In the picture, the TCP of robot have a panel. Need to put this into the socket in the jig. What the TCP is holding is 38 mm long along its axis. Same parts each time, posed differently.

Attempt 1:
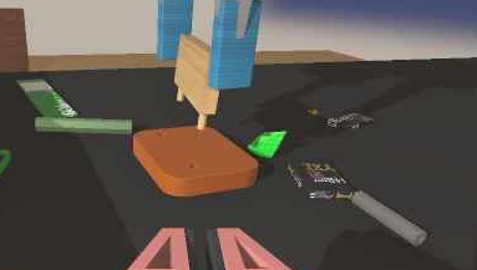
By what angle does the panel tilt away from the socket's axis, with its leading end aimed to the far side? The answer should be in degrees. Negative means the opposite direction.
-1
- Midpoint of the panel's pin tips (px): [189, 113]

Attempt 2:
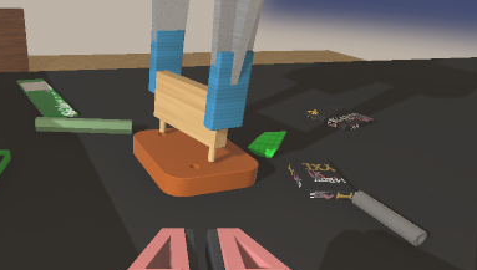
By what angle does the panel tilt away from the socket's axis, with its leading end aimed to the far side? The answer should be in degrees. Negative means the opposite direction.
0
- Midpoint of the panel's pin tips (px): [185, 145]

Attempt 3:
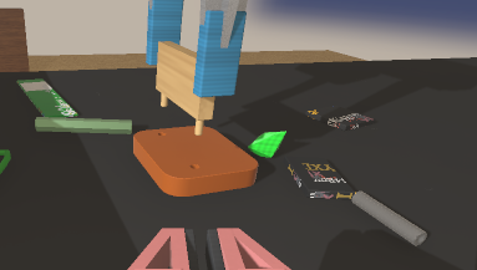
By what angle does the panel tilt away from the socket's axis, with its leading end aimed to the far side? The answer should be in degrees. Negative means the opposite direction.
0
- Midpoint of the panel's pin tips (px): [179, 119]

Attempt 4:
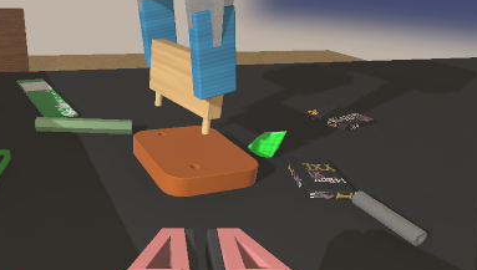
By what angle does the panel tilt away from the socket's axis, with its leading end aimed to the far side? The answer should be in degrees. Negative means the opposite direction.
1
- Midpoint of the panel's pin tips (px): [179, 118]

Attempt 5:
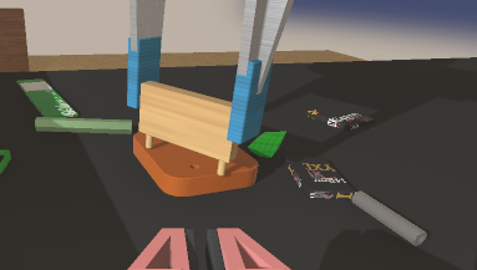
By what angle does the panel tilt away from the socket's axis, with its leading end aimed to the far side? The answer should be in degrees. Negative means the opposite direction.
1
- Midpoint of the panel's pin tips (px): [182, 160]

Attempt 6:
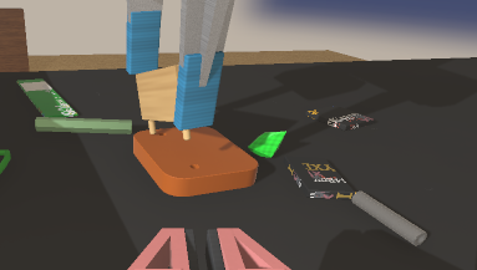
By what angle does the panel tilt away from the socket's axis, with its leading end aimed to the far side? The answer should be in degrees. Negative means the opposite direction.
-14
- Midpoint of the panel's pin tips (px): [168, 136]

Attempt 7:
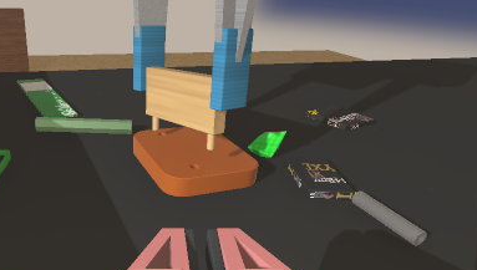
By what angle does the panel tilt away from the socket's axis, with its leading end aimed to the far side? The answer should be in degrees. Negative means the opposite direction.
-6
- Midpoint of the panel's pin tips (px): [180, 139]

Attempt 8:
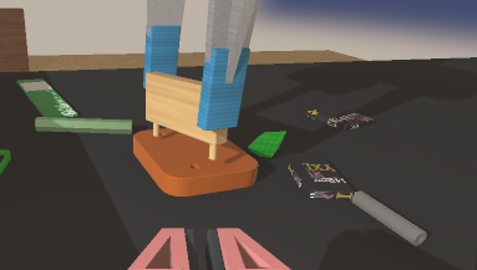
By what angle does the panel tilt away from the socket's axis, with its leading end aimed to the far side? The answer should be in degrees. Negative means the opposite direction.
-3
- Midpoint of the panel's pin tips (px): [182, 146]
